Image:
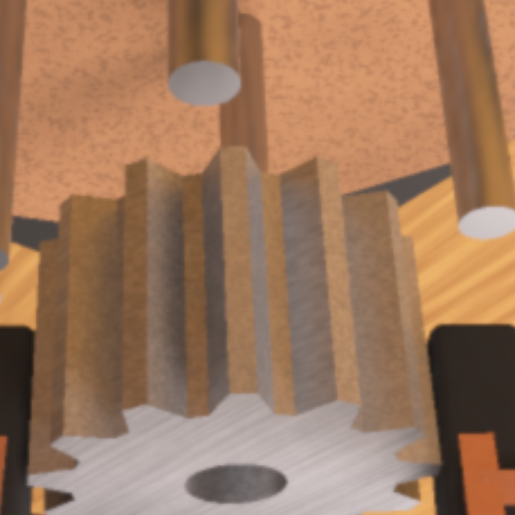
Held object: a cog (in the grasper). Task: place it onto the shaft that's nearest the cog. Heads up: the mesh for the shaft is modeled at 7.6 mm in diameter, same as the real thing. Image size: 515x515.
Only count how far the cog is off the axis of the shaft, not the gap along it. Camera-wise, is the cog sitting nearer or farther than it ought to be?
nearer
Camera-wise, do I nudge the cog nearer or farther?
farther
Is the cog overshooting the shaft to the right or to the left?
right
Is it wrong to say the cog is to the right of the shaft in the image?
No
